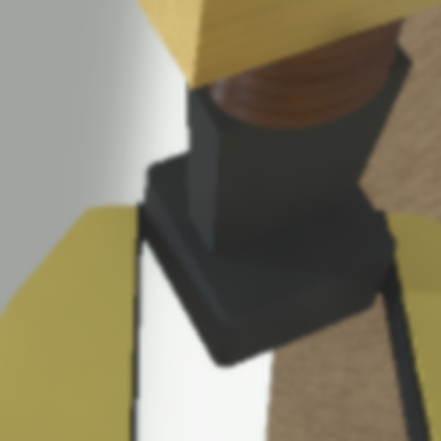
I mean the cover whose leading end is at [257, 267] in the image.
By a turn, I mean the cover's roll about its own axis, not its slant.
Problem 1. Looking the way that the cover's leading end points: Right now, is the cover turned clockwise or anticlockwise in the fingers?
anticlockwise
